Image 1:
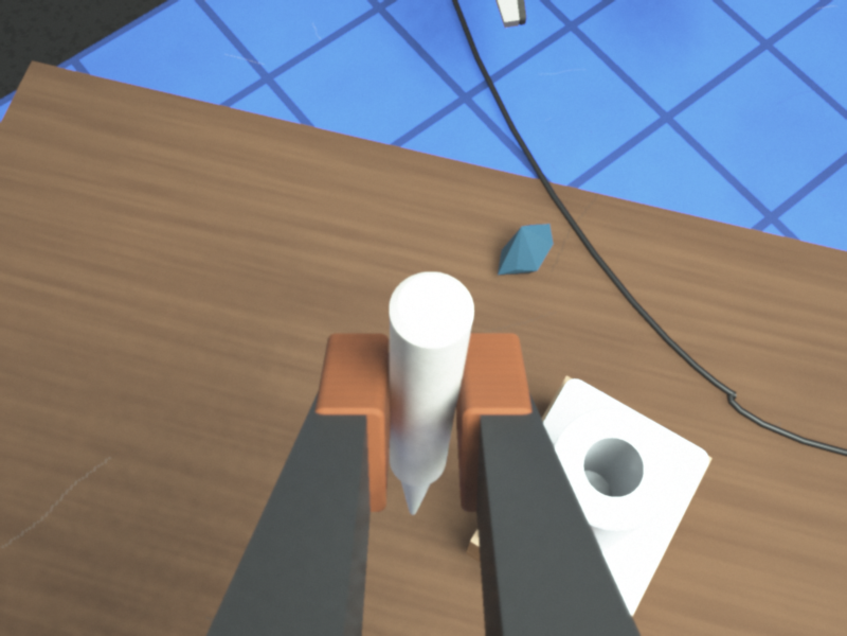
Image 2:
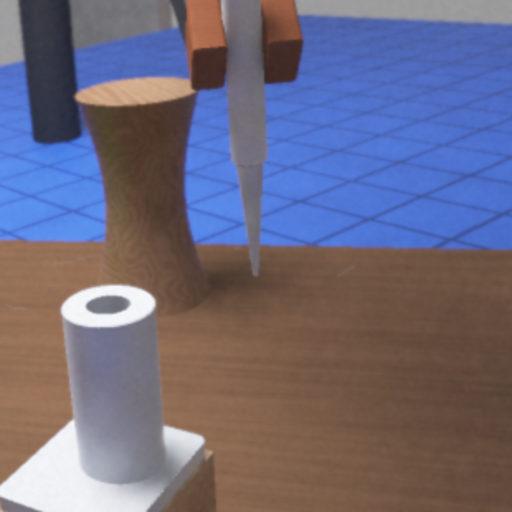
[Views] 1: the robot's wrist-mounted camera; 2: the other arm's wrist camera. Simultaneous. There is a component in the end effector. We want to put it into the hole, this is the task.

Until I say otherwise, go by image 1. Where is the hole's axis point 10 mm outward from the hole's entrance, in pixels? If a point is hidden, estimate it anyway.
(623, 456)
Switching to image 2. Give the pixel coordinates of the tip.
(255, 274)
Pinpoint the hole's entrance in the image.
(108, 304)
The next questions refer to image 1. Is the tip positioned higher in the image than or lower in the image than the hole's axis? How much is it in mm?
lower, 9.2 mm
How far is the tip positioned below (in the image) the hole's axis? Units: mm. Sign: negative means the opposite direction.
9.2
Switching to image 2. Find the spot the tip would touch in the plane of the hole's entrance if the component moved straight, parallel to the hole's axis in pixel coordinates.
(256, 279)
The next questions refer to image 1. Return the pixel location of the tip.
(412, 511)
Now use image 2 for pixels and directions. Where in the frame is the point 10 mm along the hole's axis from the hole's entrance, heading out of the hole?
(105, 270)
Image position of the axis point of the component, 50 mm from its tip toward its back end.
(246, 101)
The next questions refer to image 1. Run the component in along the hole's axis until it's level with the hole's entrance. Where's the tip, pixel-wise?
(412, 512)
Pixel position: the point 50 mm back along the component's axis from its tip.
(420, 427)
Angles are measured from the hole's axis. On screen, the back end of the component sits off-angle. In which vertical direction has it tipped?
Up
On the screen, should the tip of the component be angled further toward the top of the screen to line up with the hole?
Yes
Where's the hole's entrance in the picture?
(613, 467)
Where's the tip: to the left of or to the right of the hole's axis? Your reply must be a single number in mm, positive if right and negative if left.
-41.0
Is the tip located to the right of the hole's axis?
no
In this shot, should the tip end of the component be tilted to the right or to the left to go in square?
It should be tilted to the right.
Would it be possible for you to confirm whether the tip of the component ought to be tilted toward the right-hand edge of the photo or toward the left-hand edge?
It ought to be tilted toward the right-hand edge.
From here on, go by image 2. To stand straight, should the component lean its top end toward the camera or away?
away
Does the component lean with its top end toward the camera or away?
toward
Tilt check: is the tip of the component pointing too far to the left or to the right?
right
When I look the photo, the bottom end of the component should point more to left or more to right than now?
left
